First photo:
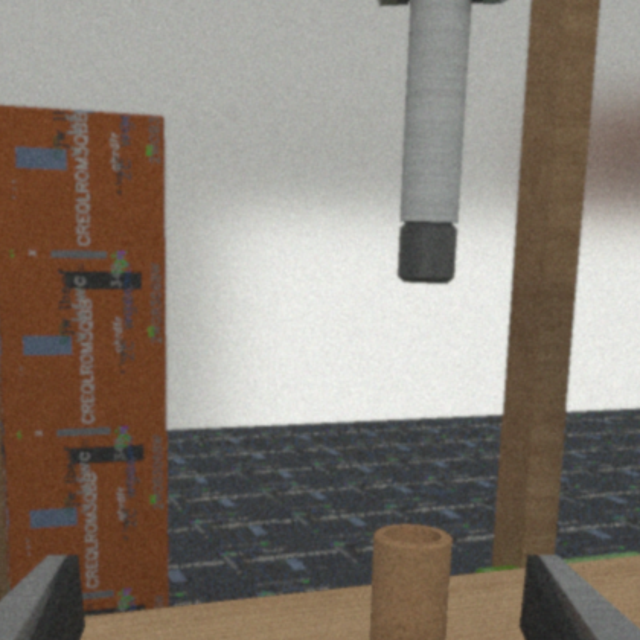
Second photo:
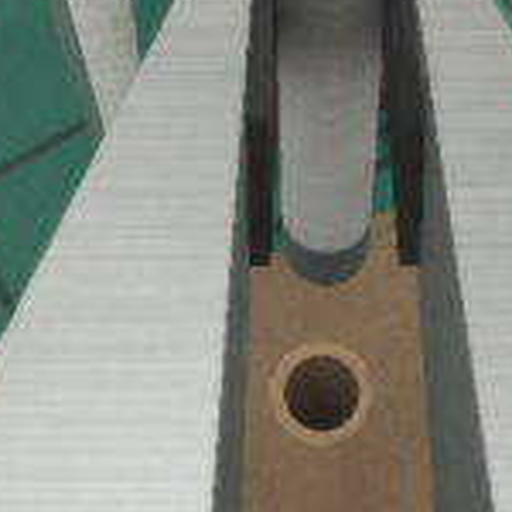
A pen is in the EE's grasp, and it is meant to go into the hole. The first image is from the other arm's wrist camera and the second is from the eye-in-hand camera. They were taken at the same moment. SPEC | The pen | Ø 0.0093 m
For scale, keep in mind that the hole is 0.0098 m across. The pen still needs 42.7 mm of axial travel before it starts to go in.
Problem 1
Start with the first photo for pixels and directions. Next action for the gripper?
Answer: It's lined up and straight, so slide it straight in.
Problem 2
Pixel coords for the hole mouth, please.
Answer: [412, 534]
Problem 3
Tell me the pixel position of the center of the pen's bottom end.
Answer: [425, 283]
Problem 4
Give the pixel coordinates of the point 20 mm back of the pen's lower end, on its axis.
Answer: [432, 154]
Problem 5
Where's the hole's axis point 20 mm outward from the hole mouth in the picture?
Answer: [418, 420]
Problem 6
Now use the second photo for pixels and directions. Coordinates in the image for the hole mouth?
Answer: [321, 392]
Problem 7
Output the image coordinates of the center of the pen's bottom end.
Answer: [325, 248]
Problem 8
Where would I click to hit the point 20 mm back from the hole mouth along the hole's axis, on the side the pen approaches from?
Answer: [323, 331]
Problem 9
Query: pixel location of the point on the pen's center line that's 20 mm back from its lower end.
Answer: [327, 162]
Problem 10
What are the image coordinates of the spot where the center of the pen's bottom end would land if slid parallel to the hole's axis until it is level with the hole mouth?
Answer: [321, 391]
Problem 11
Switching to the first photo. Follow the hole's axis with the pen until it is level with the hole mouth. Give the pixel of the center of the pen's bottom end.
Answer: [412, 535]
